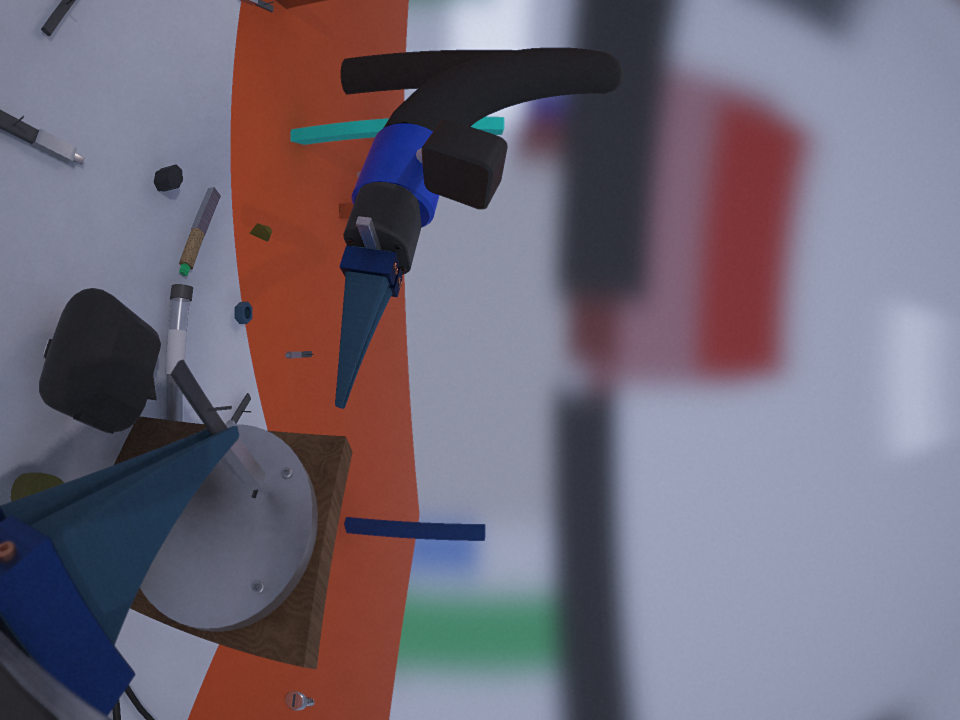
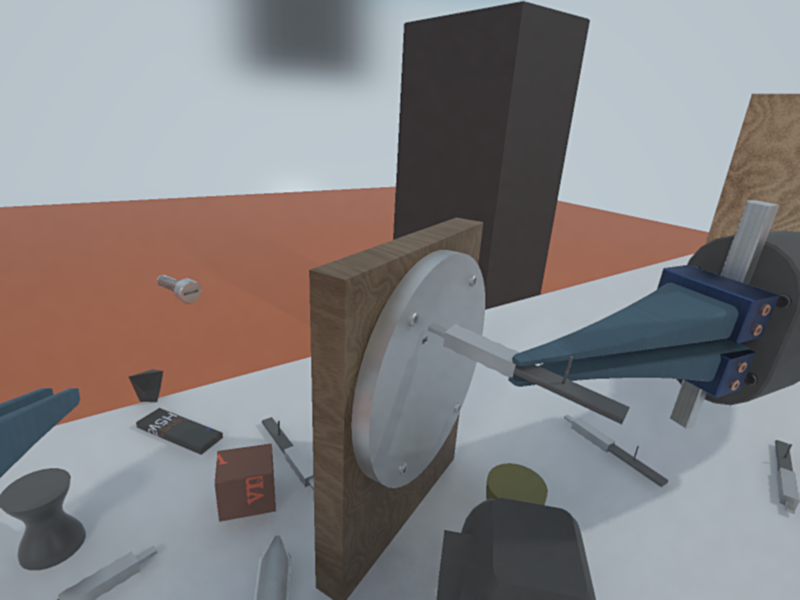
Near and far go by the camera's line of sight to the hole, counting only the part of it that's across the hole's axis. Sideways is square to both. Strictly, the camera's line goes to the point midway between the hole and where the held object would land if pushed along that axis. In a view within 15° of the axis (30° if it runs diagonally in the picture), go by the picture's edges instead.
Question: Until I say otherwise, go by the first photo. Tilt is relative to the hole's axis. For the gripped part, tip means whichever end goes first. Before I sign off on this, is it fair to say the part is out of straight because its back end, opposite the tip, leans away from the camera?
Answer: Yes
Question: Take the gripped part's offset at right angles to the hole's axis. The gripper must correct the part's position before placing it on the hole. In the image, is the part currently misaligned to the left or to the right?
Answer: To the right
